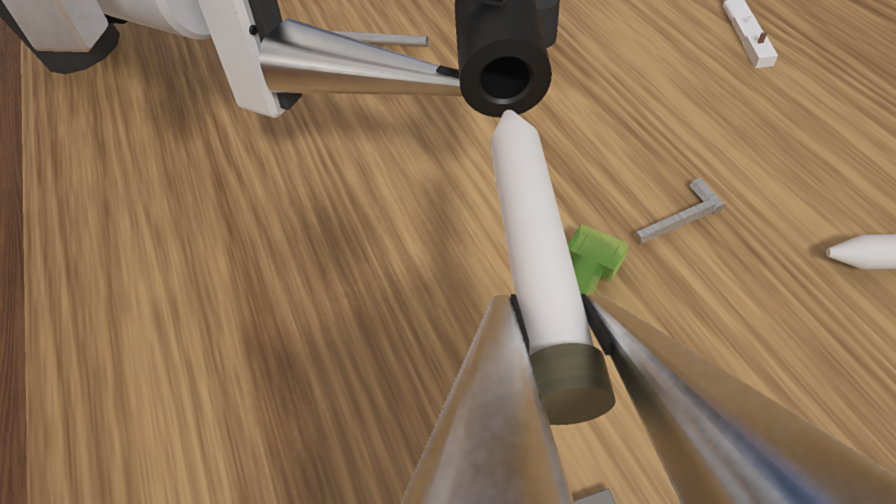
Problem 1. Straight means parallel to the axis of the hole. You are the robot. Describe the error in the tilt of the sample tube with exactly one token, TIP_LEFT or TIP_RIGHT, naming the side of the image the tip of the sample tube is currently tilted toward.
TIP_LEFT

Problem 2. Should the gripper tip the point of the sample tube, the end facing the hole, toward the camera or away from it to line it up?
Toward the camera

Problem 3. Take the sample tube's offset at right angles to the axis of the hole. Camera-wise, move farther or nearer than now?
Nearer

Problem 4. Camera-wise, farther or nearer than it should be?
Farther
